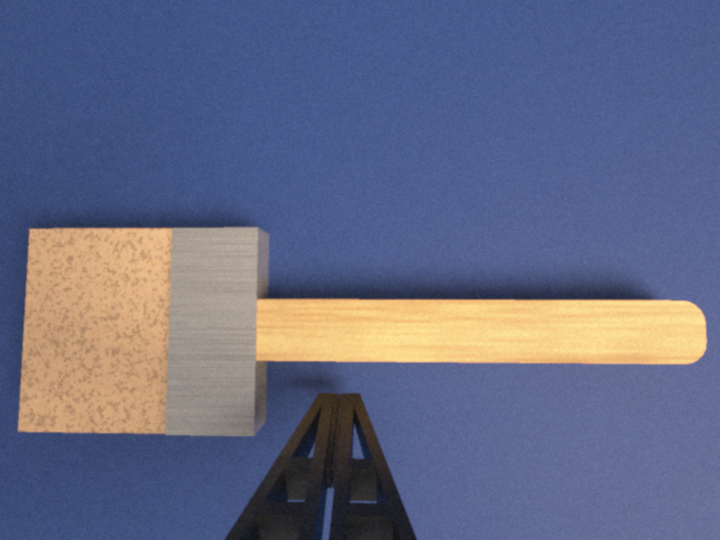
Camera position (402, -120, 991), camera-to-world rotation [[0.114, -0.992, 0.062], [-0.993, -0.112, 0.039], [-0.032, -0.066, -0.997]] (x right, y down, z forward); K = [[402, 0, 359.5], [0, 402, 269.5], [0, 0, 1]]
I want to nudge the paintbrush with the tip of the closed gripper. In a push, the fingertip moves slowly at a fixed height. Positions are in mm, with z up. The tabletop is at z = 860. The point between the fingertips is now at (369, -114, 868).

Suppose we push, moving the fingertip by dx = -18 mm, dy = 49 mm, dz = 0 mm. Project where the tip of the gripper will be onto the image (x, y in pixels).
(174, 440)

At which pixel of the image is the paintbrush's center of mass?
(268, 328)

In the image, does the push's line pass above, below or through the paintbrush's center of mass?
Below it

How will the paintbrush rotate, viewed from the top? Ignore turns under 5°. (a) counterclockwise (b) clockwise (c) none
b

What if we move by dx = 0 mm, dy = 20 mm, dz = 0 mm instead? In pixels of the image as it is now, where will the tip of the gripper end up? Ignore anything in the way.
(276, 393)

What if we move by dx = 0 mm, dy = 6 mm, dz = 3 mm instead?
(317, 401)

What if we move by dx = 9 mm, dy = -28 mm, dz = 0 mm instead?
(434, 382)

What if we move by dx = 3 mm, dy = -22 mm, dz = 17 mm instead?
(419, 418)
